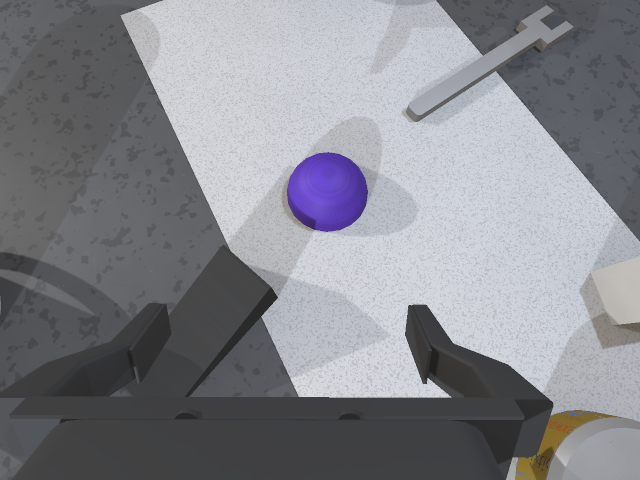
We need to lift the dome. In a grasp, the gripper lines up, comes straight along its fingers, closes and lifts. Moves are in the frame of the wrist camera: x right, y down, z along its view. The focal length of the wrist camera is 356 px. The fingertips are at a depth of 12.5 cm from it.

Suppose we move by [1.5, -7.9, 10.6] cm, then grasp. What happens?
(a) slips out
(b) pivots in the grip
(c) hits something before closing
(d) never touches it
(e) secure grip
a
